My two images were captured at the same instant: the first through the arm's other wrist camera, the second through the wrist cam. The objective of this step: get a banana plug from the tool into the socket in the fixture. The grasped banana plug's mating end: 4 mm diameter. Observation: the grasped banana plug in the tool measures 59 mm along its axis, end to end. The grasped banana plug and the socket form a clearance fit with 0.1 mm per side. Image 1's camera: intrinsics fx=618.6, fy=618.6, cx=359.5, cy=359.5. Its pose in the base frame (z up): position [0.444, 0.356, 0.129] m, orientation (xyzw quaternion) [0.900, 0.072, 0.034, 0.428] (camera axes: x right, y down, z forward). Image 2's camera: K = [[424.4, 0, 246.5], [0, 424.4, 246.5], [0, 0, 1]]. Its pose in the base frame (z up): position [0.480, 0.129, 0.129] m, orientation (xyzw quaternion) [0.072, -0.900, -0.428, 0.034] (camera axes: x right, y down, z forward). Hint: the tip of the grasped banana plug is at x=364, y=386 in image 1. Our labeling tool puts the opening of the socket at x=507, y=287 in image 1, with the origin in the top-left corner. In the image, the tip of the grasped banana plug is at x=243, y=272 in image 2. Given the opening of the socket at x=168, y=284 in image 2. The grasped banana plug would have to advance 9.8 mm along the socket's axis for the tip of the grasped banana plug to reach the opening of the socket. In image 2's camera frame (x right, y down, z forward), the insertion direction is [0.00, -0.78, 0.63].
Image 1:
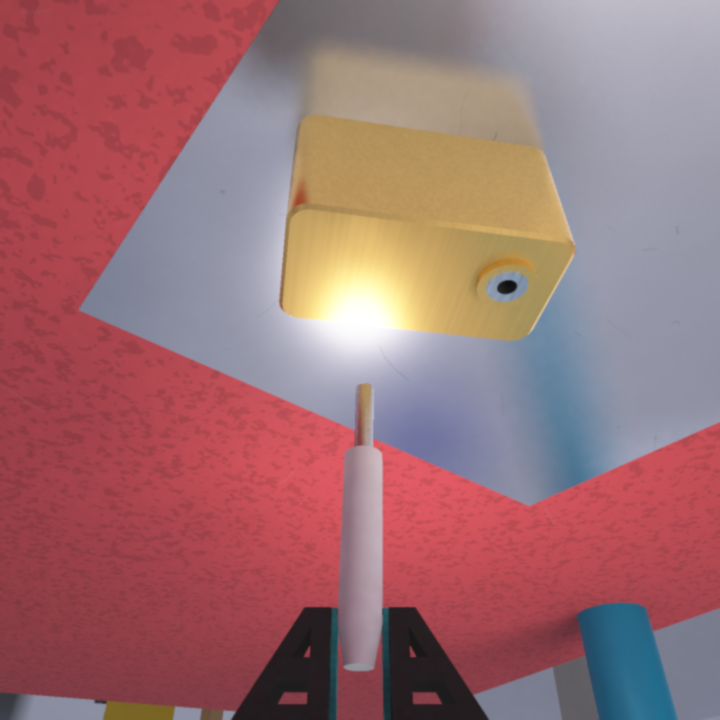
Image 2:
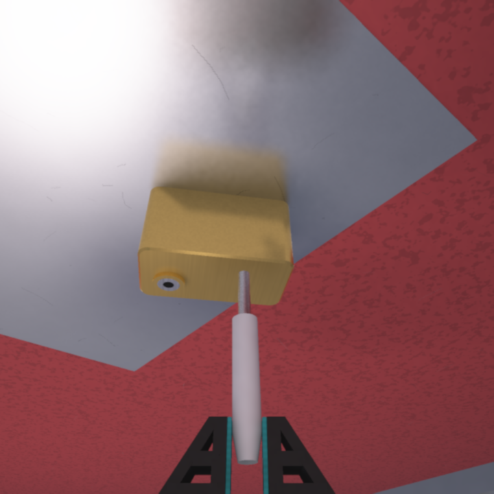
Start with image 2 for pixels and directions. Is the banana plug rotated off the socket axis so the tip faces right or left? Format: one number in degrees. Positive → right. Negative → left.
-1
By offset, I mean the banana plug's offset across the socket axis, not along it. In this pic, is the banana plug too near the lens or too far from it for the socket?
Too near
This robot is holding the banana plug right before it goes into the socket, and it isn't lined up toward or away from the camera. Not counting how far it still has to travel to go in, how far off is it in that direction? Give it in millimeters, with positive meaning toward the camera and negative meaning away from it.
+25.2 mm
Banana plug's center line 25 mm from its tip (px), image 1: x=362, y=485
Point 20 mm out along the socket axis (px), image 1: x=522, y=361
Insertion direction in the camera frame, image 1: [0.00, -0.78, 0.63]
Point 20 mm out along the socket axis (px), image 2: x=162, y=330
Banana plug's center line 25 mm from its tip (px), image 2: x=245, y=340
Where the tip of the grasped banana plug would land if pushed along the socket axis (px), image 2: x=243, y=250
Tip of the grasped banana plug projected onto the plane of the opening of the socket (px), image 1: x=364, y=353
